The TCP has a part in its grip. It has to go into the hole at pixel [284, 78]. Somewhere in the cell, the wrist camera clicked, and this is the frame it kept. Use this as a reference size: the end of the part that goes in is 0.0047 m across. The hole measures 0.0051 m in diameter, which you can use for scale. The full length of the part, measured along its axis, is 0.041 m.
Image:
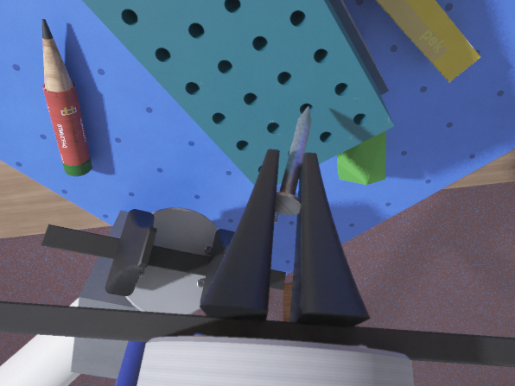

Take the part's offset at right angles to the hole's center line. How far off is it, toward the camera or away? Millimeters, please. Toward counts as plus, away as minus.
-8 mm
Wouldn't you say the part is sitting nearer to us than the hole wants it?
No
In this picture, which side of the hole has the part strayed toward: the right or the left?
It has strayed toward the right.
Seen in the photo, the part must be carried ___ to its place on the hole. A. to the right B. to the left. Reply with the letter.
B
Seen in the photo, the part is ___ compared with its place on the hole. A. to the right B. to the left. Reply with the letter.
A
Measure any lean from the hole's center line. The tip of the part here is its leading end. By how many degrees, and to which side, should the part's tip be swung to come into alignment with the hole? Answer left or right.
13.4 degrees, left
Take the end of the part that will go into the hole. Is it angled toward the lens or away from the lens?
Toward the lens
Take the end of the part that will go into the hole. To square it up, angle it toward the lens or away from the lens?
Away from the lens
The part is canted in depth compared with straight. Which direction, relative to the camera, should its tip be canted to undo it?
Away from the camera
